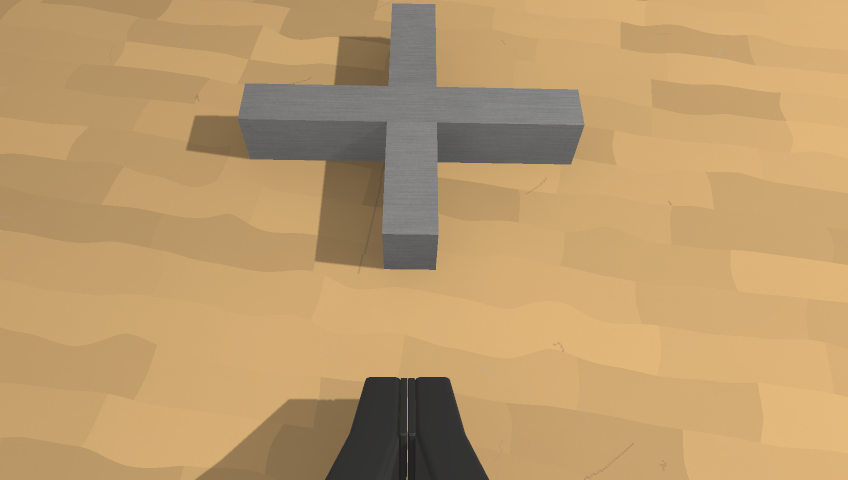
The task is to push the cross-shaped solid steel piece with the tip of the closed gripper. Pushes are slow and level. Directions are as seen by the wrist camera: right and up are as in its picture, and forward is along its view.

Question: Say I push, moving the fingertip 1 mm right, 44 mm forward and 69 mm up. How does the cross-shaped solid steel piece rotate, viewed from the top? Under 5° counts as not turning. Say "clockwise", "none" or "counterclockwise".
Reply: none

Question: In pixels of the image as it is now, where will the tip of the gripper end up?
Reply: [415, 139]

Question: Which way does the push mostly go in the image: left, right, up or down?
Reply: up
